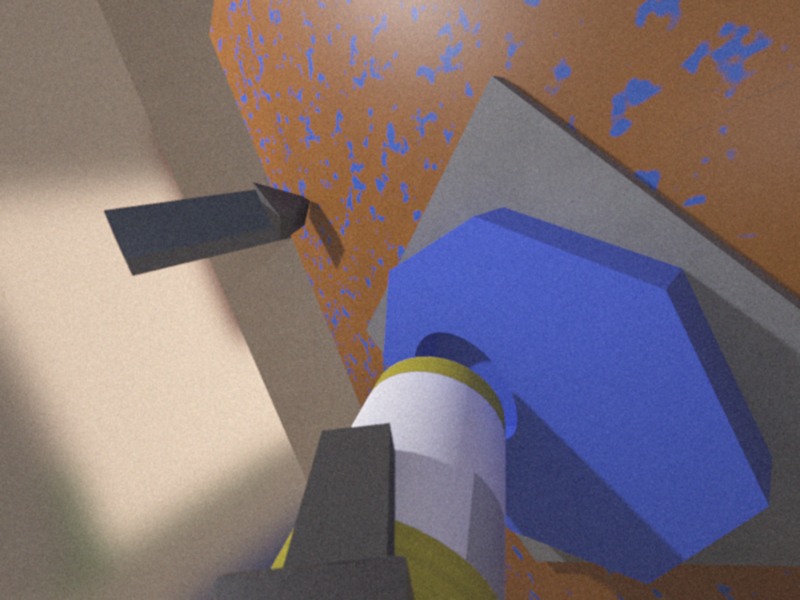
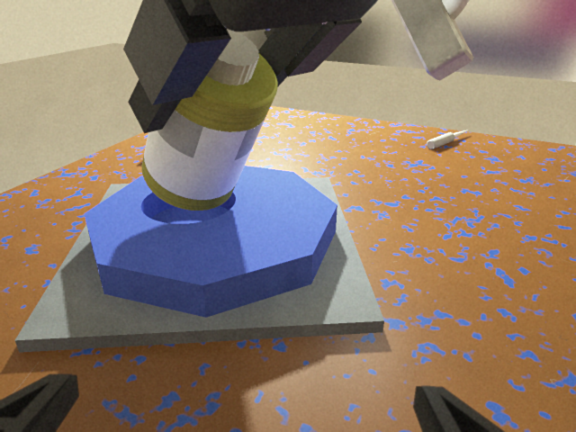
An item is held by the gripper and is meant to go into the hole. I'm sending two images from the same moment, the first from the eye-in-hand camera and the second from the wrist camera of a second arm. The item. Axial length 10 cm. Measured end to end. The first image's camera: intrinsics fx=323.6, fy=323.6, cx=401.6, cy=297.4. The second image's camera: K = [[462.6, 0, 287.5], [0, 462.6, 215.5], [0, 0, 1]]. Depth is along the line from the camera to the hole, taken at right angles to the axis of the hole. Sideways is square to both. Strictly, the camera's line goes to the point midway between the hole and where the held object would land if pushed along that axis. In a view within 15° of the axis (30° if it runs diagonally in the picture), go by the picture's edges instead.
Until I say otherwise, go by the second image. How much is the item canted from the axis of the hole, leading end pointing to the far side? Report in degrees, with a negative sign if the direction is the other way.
27
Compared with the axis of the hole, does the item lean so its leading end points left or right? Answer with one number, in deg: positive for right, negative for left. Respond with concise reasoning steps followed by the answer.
Leading end at (189, 175)
50 mm back along its center line: (207, 119)
If it were straight, that would be at (181, 99)
The difference has a component of 22.9 px right
At about 1.71 px/mm, that's 22.9 / 1.71 = 13.4 mm
Its rear end leans asin(13.4 / 50) = 16° that way, so its leading end points left
Answer: -16
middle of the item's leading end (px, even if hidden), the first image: (436, 410)
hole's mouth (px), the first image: (459, 389)
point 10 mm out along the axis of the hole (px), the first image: (446, 400)
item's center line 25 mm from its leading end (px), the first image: (424, 453)
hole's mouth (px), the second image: (189, 201)
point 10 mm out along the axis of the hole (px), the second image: (187, 187)
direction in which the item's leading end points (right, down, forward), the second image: [-0.36, 0.58, 0.73]
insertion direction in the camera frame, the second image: [0.00, 0.88, 0.48]
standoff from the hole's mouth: 19.3 mm
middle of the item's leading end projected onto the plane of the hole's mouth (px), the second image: (192, 201)
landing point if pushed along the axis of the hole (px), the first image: (462, 389)
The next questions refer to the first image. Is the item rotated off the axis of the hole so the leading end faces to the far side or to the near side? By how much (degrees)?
21 degrees to the far side
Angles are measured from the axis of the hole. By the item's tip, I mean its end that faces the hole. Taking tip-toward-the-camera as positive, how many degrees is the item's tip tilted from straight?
-21 degrees
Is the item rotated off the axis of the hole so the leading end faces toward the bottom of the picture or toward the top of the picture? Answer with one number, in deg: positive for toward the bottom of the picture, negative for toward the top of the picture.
-23
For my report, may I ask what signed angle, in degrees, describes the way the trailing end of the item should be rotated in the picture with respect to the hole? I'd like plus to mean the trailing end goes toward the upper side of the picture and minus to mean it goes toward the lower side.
+23°
